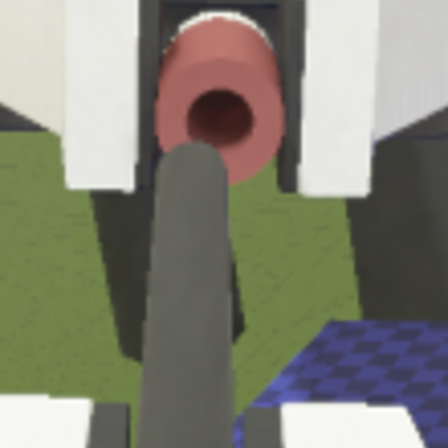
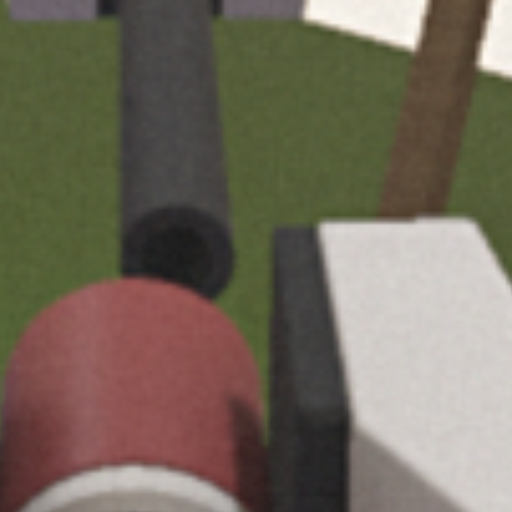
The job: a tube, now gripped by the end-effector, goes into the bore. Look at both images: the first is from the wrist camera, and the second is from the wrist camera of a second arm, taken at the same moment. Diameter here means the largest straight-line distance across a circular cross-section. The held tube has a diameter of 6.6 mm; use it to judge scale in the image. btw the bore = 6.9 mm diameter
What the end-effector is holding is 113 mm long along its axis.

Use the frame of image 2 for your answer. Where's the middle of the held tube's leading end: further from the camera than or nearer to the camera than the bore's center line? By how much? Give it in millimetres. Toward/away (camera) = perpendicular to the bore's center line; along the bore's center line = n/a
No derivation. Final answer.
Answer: further, 0.3 mm

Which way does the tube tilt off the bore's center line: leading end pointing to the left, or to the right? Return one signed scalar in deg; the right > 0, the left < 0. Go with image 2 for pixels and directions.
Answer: 0.0
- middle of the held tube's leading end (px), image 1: (192, 175)
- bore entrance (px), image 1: (219, 122)
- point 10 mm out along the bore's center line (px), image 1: (220, 147)
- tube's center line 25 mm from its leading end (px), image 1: (190, 255)
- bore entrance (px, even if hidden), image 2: (131, 399)
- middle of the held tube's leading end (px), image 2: (176, 260)
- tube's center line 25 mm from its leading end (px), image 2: (169, 118)
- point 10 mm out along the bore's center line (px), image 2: (131, 322)
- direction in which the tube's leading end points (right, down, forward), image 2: [-0.02, 0.41, -0.91]
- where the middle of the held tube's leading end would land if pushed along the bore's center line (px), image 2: (183, 404)
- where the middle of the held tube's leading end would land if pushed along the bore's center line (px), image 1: (194, 124)

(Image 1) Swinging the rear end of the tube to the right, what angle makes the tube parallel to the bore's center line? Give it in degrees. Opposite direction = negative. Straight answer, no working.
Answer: 0.0
